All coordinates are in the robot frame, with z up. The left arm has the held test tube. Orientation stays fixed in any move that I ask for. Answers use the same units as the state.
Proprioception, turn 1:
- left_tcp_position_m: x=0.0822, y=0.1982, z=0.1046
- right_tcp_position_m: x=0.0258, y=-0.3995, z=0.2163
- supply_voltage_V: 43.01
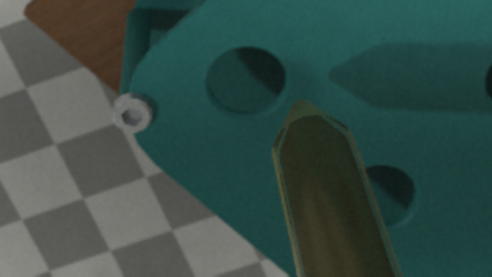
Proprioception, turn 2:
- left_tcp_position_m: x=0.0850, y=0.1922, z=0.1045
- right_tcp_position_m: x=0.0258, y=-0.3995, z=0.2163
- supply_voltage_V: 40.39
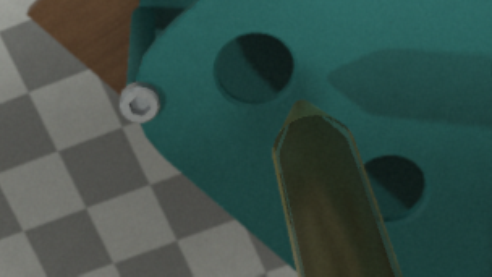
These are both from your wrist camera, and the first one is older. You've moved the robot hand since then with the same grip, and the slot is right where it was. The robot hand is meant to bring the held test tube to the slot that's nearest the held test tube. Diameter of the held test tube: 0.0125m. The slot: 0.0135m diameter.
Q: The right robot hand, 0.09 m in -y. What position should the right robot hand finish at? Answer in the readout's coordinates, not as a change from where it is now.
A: x=0.0258, y=-0.4895, z=0.2163
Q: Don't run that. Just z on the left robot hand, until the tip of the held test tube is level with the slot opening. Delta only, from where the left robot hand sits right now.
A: x=0.0000, y=0.0000, z=-0.0101
